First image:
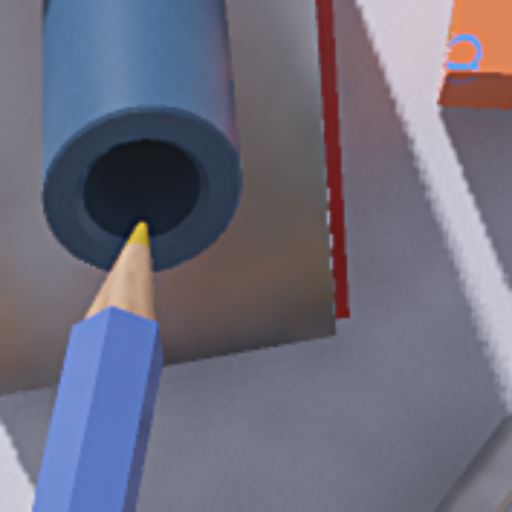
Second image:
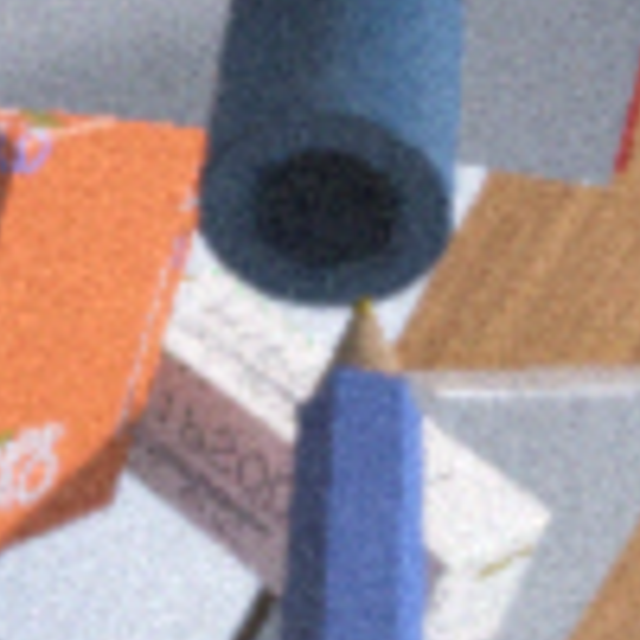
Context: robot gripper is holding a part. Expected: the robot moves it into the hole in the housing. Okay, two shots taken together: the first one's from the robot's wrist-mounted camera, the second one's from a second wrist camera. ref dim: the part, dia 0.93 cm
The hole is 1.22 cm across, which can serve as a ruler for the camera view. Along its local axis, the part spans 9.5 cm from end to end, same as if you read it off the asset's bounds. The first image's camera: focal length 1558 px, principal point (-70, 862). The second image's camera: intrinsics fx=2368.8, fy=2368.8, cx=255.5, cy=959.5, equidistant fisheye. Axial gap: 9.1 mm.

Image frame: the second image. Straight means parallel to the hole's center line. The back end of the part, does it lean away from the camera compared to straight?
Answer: No
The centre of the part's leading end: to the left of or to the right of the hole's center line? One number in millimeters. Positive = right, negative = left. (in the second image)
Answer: 3.8
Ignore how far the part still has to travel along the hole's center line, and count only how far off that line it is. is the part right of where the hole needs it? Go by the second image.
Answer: yes
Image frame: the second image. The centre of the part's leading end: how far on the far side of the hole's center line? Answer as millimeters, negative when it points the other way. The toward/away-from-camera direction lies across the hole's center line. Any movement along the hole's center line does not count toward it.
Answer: 0.5
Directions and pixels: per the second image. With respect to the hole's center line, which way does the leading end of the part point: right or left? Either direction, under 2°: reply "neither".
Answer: neither
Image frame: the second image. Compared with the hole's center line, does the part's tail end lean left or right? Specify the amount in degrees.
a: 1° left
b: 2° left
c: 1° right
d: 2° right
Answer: d
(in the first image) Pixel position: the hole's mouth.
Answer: (141, 197)
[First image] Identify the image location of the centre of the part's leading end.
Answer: (142, 226)
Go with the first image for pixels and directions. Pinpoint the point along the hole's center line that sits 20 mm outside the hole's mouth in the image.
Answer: (148, 336)
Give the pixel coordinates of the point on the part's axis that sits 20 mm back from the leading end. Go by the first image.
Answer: (111, 376)
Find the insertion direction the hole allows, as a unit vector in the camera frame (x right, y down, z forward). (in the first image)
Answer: [0.03, -0.88, 0.47]
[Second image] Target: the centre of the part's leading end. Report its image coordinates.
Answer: (364, 301)
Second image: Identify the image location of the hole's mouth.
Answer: (323, 217)
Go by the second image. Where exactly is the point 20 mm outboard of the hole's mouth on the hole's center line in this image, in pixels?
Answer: (304, 388)
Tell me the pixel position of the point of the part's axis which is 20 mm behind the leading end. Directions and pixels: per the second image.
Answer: (359, 450)
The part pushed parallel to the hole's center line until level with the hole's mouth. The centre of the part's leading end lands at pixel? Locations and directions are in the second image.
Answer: (370, 226)
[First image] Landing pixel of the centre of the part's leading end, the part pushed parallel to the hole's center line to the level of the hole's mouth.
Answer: (139, 165)
